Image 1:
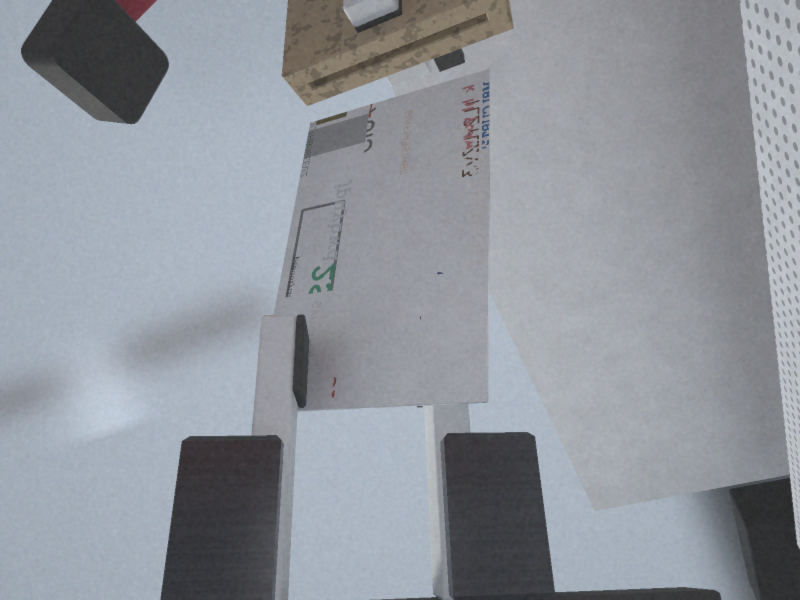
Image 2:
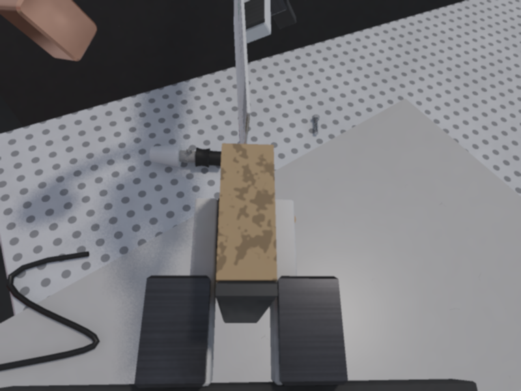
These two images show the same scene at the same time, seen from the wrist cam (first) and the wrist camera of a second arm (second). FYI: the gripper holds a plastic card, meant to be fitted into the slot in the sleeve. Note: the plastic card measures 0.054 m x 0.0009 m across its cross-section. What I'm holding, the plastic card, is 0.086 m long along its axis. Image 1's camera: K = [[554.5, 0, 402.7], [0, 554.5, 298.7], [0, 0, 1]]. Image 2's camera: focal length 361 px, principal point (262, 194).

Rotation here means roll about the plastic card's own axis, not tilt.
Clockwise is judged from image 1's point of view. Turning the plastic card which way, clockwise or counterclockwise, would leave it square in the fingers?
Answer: Clockwise
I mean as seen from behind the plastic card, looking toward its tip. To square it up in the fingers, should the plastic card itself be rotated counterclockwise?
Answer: No
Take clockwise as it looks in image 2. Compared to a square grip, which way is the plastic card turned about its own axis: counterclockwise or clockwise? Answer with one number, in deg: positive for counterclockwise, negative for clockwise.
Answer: -30
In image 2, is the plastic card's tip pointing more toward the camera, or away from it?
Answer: Toward
